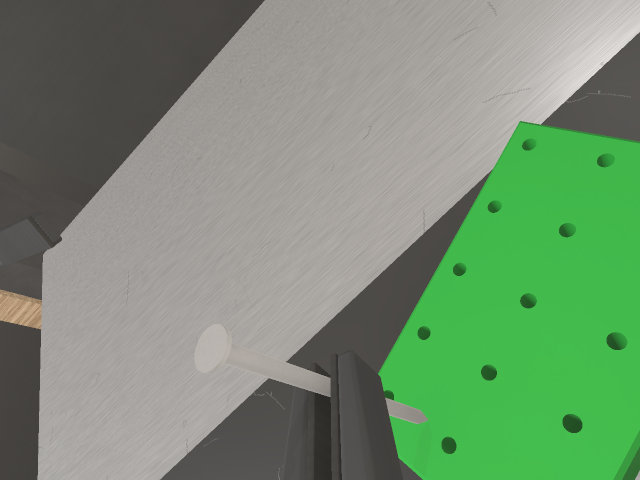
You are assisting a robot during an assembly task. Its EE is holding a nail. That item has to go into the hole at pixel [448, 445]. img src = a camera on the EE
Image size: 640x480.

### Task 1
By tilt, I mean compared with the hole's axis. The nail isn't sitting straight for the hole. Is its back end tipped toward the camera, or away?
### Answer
Away

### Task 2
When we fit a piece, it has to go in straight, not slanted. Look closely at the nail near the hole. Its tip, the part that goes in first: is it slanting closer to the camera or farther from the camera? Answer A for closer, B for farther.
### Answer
A

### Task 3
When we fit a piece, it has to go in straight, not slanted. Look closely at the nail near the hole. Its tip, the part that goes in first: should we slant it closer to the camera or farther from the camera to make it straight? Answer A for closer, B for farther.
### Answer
B

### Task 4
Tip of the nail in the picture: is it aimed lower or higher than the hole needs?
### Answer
lower

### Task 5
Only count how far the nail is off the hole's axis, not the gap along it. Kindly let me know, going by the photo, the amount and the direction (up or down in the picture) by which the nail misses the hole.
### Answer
Up, 5 mm

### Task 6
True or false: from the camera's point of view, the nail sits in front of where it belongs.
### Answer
False
